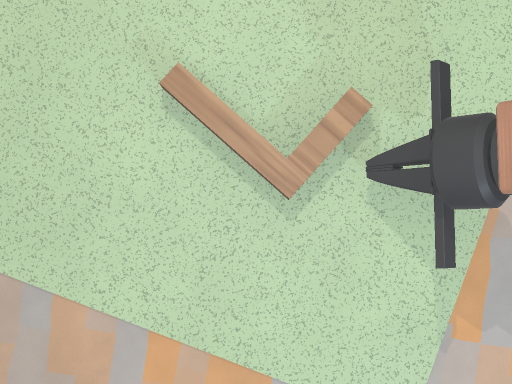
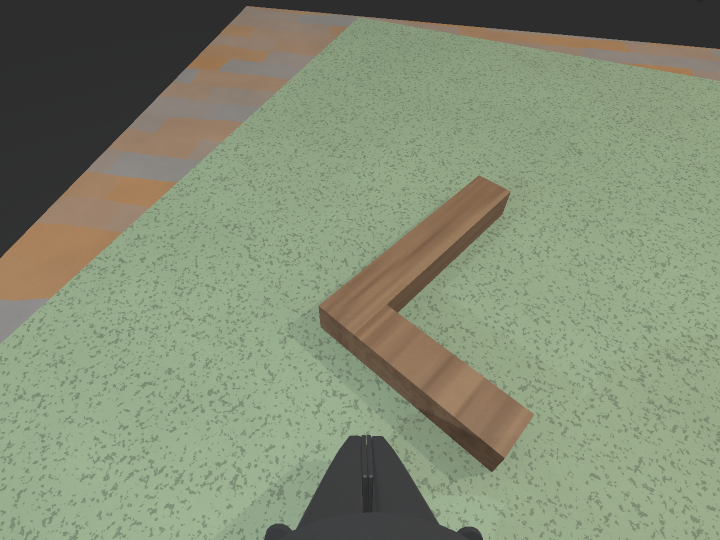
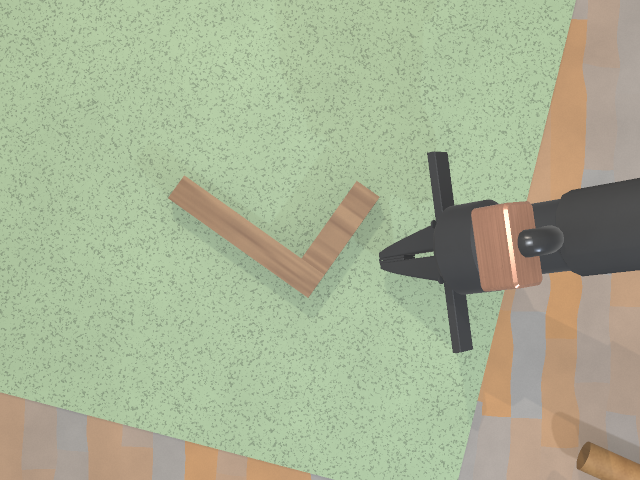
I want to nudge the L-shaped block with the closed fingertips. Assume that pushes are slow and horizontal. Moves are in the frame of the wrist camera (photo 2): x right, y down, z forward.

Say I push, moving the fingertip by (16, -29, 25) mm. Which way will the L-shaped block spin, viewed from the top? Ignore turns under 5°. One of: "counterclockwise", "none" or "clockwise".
none

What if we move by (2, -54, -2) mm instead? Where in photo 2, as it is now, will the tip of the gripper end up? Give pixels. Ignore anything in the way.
(371, 279)

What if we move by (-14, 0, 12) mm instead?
(324, 439)
